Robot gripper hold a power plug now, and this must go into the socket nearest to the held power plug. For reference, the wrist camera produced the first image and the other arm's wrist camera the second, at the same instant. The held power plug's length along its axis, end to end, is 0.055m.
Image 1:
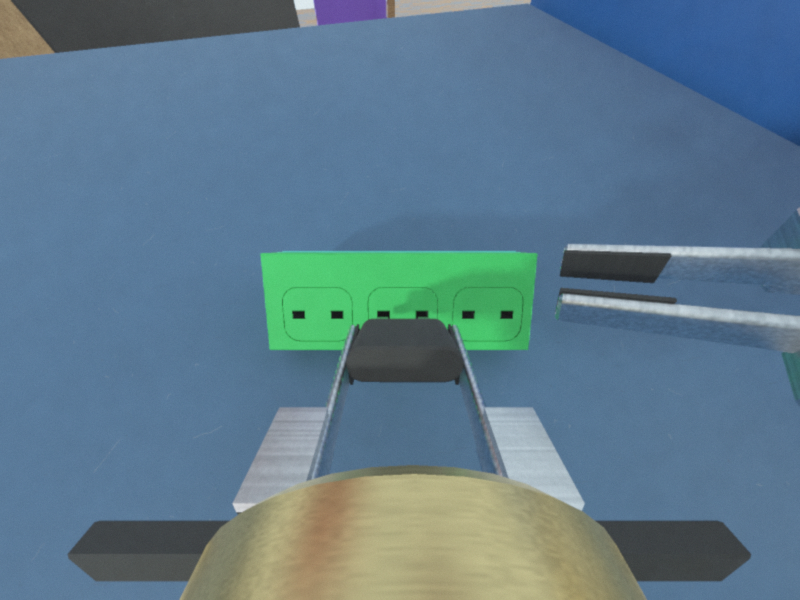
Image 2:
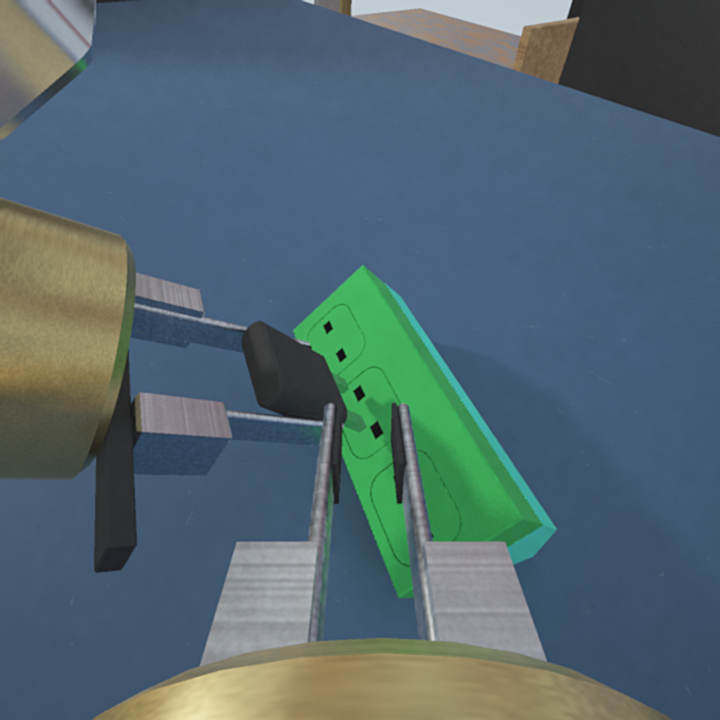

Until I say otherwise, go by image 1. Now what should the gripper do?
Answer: It's lined up and straight, so push it straight in.
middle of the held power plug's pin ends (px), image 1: [403, 320]
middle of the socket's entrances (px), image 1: [402, 314]
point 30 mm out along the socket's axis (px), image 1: [403, 330]
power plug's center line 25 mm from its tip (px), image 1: [403, 336]
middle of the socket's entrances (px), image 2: [367, 411]
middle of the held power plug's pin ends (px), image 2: [352, 405]
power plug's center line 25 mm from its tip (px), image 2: [315, 387]
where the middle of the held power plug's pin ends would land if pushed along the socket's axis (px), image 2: [366, 411]
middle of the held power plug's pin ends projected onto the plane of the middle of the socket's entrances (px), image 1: [402, 315]
